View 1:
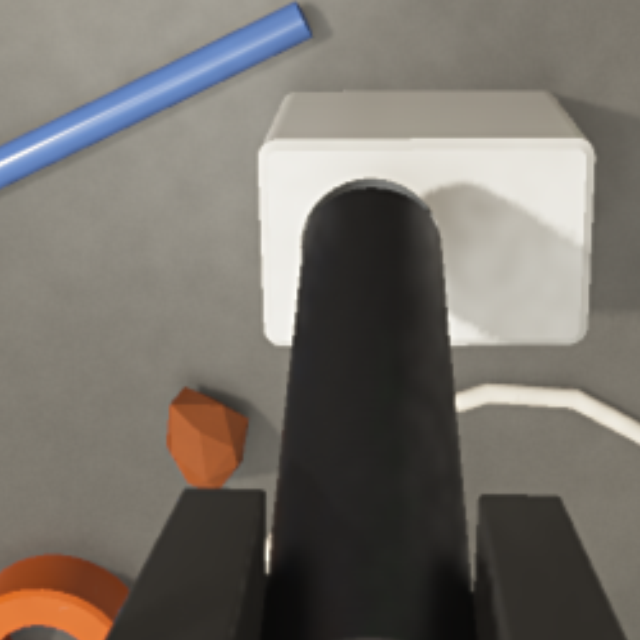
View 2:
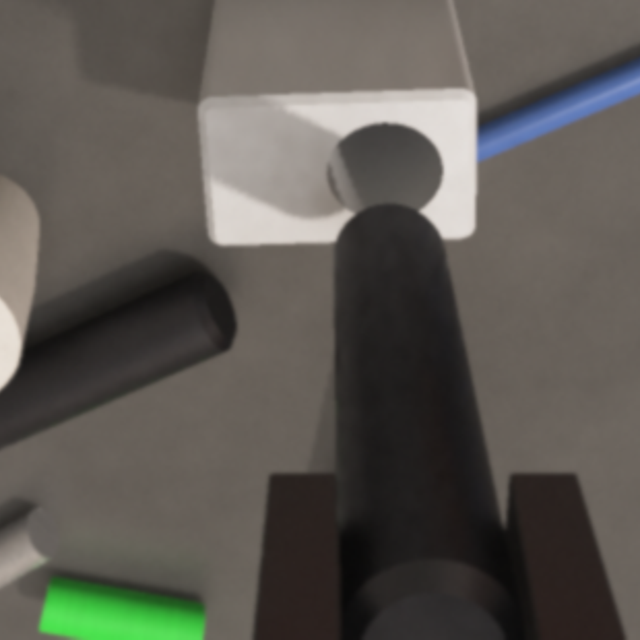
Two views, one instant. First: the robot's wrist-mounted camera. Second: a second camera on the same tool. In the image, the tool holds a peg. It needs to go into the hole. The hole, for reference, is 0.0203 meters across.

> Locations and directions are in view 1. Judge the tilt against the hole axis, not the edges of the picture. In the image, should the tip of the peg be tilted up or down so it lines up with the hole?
down
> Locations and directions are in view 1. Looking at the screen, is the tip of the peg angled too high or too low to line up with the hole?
Too high
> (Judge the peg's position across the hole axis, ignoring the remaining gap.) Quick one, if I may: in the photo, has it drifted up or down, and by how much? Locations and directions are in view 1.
Up, 4.6 mm
